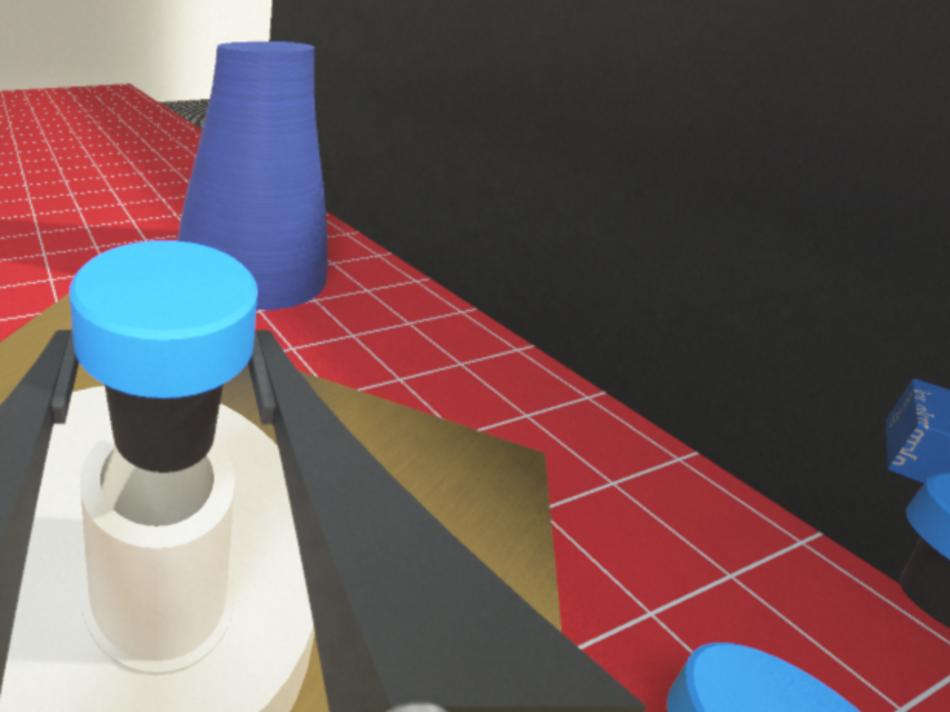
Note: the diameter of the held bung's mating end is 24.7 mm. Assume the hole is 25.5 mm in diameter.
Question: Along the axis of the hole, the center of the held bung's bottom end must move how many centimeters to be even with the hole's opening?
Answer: 1.42 cm
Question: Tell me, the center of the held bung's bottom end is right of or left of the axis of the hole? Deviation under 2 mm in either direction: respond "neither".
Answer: neither
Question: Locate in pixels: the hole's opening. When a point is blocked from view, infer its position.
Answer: [157, 474]
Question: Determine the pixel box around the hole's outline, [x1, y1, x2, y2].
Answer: [100, 431, 214, 526]
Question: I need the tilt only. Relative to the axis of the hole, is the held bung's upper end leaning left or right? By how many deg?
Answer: 0 degrees
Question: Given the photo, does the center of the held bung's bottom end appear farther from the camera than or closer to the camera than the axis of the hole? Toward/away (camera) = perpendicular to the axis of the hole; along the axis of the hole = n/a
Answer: closer
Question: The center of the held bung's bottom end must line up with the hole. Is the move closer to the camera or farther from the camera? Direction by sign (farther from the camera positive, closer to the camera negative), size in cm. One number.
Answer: 0.14
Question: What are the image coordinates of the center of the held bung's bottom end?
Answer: [163, 430]
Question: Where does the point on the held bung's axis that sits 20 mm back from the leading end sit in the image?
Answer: [163, 352]
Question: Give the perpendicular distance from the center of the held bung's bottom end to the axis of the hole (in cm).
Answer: 0.21
